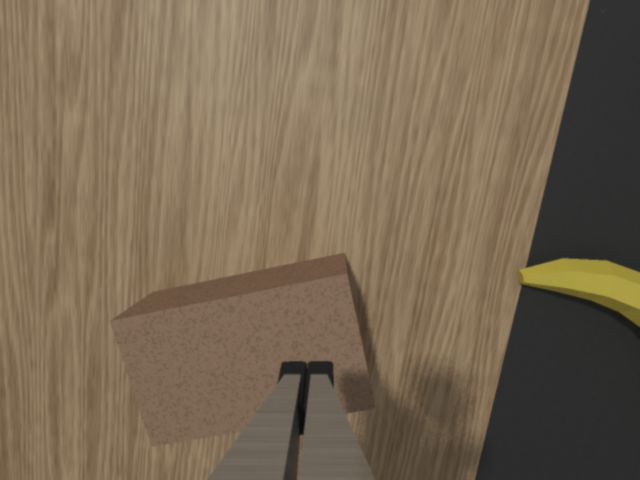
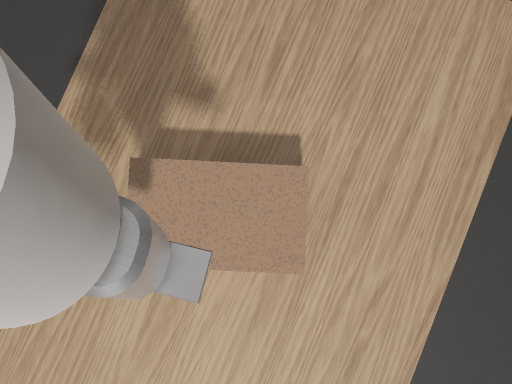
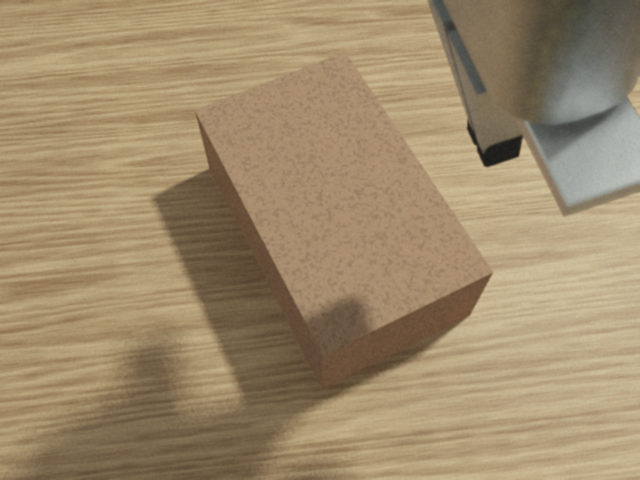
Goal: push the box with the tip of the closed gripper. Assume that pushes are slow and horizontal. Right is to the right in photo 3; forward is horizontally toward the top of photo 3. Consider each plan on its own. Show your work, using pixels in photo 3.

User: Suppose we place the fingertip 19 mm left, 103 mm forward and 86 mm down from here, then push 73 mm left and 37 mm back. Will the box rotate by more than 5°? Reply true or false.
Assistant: Center of mass: (334, 213)
Path: (395, 70) to (247, 129)
Looking along the push, its line passes 51 mm right of the center of mass.
Pushing on the right turns it counterclockwise.
Answer: true

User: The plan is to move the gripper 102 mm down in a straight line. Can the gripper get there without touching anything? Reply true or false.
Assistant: Path of the gripper's tip: (492, 142) to (443, 270)
Height above the table: 129 mm to 27 mm
After 79 mm, a finger hits the box at (433, 236).
Answer: false
